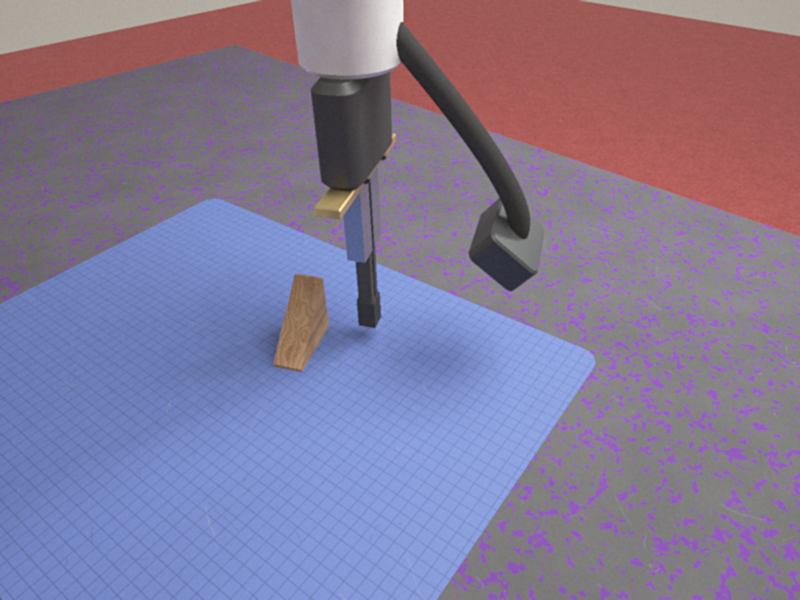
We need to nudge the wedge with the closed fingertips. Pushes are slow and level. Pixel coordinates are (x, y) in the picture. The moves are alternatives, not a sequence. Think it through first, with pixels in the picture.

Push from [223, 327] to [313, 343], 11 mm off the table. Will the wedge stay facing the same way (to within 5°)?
Center of mass: [304, 322]
Looking along the push, its line passes 15 mm right of the center of mass.
Pushing on the right turns it counterclockwise.
Answer: No

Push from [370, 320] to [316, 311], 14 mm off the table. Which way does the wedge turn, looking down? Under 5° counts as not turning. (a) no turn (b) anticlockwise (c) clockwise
Center of mass: [304, 322]
Looking along the push, its line passes 17 mm right of the center of mass.
Pushing on the right turns it counterclockwise.
Answer: b

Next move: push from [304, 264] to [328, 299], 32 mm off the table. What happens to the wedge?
Center of mass: [304, 322]
Looking along the push, its line passes 21 mm left of the center of mass.
Pushing on the left turns it clockwise.
Answer: It slides, and turns clockwise by about 25° (seen from above).
